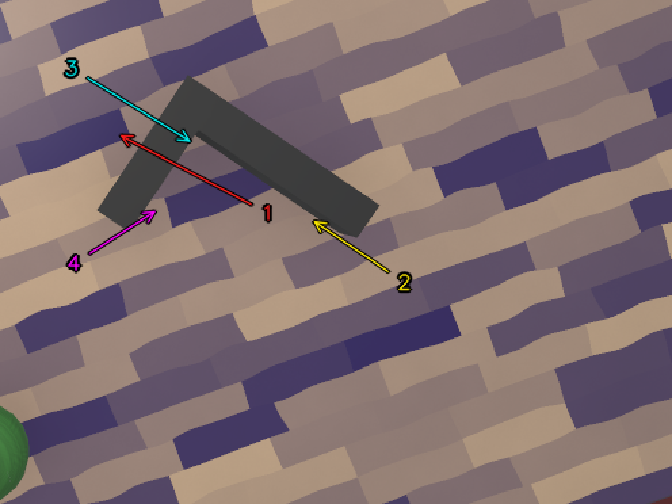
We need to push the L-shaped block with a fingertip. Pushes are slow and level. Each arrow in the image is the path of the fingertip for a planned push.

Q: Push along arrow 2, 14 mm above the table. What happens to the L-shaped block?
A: It slides along with almost no turn.

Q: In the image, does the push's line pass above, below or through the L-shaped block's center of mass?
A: Through it

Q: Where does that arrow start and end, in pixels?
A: From (388, 271) to (314, 221)
